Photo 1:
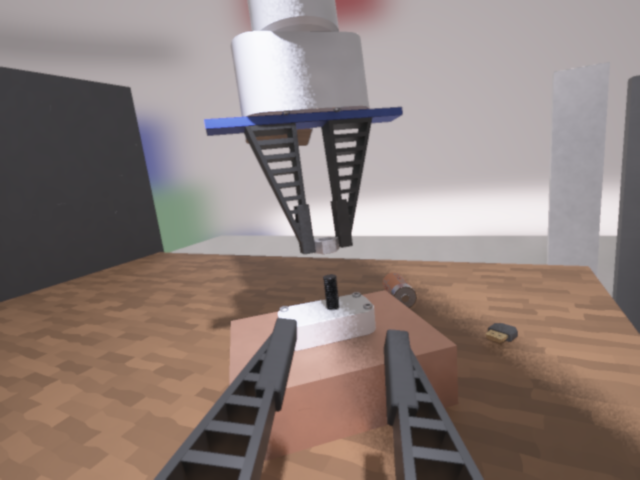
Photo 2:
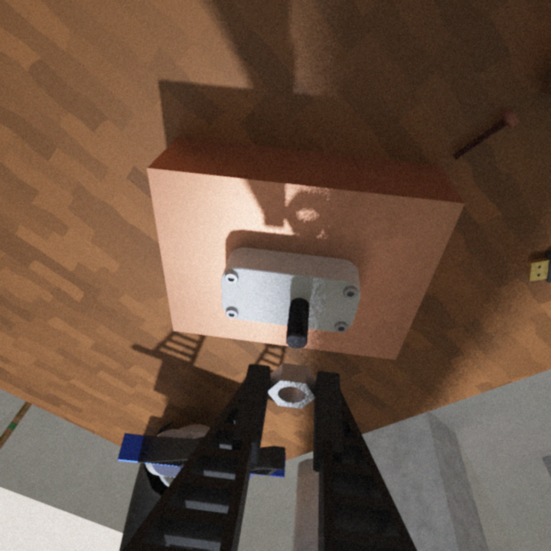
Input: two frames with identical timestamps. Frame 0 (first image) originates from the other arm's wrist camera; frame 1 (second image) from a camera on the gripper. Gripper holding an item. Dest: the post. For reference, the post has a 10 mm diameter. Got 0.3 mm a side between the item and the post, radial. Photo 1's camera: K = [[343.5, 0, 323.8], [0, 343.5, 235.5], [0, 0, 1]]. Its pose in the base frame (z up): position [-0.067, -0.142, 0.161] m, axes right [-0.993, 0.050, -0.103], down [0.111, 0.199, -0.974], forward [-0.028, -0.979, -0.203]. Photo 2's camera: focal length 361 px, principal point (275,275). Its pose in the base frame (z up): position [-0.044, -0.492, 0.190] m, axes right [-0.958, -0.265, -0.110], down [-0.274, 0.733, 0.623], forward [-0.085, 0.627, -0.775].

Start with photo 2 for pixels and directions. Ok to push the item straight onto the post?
Yes. It's lined up and straight, so push it straight on.
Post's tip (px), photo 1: (329,276)
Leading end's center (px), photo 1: (326,251)
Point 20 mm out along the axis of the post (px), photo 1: (326,248)
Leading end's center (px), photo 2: (293,376)
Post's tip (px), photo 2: (296,341)
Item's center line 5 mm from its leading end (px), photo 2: (292,387)
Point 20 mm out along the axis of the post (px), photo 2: (293,380)
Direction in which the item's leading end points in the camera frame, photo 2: [0.11, -0.60, 0.79]
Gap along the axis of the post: 18 mm
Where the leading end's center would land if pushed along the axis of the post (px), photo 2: (296,341)
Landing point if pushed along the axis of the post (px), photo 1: (329,276)

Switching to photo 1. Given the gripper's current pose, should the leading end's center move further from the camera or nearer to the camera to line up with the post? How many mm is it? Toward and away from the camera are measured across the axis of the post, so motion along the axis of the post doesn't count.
0 mm
